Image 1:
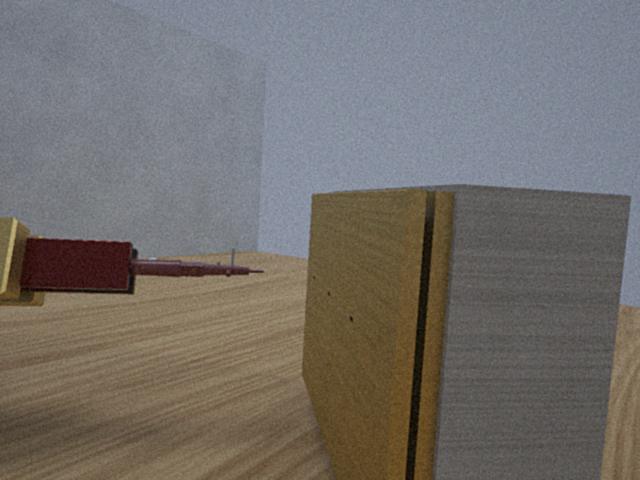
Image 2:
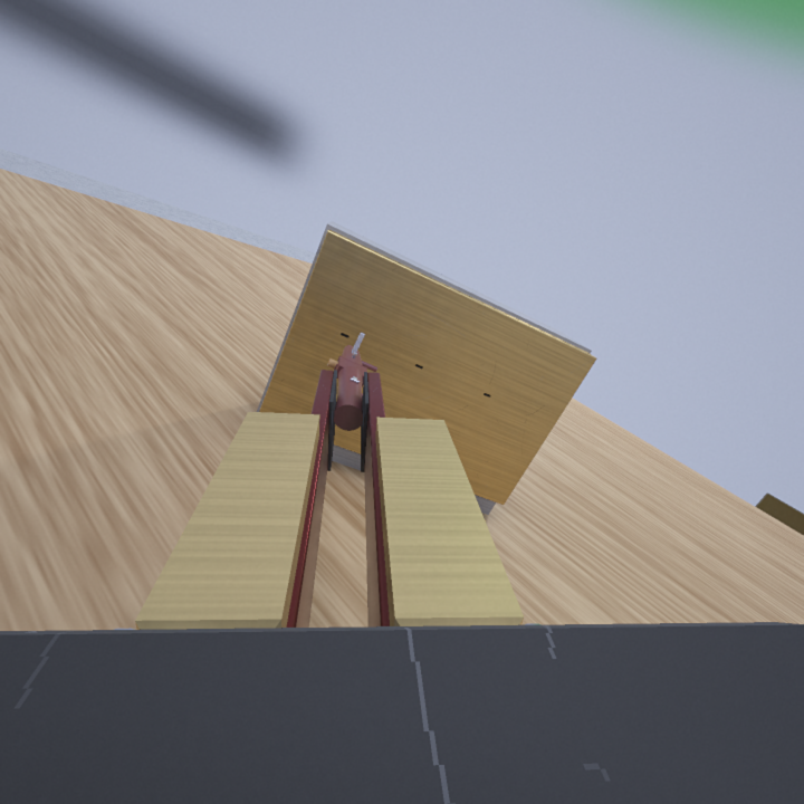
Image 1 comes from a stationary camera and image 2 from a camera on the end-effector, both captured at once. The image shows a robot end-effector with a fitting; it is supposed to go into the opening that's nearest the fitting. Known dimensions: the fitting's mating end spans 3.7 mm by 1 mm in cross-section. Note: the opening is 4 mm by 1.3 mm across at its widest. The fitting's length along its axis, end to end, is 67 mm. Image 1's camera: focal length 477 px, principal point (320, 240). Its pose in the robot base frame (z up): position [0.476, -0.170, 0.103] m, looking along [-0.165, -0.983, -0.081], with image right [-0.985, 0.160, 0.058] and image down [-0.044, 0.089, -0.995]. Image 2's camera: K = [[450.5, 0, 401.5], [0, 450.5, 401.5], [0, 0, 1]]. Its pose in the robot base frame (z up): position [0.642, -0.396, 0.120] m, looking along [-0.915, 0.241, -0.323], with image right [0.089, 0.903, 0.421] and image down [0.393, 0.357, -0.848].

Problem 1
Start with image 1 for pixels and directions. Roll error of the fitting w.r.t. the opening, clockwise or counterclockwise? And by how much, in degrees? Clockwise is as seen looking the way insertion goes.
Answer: Can't tell exactly from this view: somewhere between 27° clockwise and 4° counterclockwise. A closer look or another angle would help.
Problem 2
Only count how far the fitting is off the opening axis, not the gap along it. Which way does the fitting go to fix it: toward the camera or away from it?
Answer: Away from the camera, 3.0 mm.
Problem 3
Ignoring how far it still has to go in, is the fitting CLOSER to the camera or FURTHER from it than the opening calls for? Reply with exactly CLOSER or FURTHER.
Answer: CLOSER
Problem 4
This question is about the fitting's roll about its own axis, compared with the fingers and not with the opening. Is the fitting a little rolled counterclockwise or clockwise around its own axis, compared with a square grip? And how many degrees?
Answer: Hard to tell from this view: probably between 27° clockwise and 5° counterclockwise. A closer look or another angle would help.
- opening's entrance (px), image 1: (314, 277)
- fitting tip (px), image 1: (263, 271)
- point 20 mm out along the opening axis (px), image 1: (269, 276)
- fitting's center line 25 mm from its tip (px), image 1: (205, 269)
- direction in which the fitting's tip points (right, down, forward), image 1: [0.99, 0.04, 0.16]
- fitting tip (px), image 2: (351, 347)
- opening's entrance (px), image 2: (344, 335)
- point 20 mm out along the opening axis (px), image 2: (343, 347)
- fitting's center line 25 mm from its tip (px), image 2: (350, 367)
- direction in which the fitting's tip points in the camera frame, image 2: [-0.09, -0.39, 0.92]
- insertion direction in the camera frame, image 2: [-0.09, -0.39, 0.92]
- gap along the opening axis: 23.0 mm
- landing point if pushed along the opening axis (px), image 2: (352, 332)
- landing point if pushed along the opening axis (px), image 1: (315, 273)
